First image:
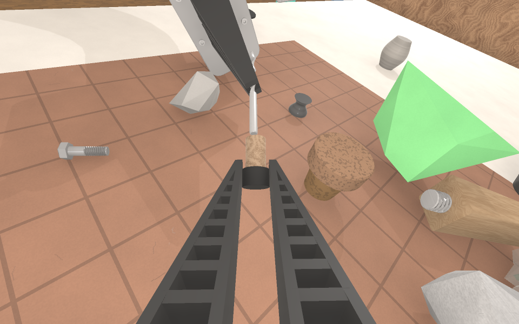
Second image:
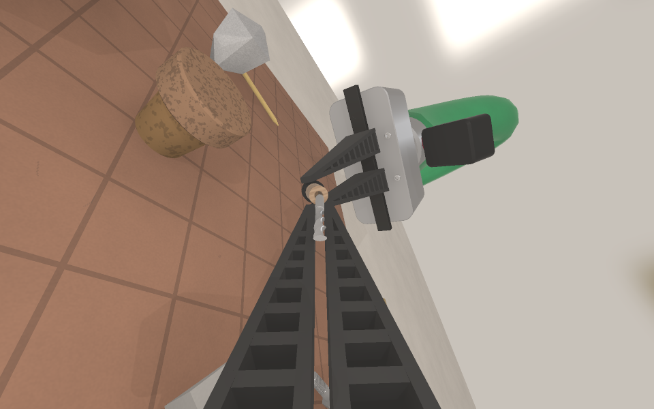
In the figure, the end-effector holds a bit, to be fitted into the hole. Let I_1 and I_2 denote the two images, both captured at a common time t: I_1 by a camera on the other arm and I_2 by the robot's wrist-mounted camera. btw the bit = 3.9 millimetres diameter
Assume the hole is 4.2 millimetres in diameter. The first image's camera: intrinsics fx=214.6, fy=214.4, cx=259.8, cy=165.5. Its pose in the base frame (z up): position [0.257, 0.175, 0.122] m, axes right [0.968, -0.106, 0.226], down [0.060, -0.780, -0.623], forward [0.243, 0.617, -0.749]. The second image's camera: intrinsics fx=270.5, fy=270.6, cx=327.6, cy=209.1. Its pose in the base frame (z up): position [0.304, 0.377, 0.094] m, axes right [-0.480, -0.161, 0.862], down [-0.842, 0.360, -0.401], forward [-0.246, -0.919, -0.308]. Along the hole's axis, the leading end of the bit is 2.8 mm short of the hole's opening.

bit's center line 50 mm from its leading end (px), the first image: [252, 63]
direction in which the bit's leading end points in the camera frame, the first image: [0.03, 0.90, -0.43]
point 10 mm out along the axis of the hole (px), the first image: [255, 120]
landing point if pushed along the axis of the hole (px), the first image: [253, 139]
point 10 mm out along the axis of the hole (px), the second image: [322, 197]
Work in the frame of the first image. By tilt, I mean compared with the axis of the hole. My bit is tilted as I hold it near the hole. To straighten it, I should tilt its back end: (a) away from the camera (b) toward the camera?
b
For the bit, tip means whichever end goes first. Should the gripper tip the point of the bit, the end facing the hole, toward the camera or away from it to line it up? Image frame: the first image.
Away from it
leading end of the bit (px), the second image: [319, 198]
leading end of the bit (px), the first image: [253, 133]
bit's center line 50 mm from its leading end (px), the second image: [320, 229]
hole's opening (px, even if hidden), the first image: [255, 138]
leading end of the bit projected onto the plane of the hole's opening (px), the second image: [318, 197]
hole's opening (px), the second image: [318, 195]
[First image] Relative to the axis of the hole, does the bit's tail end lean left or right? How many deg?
left, 1°
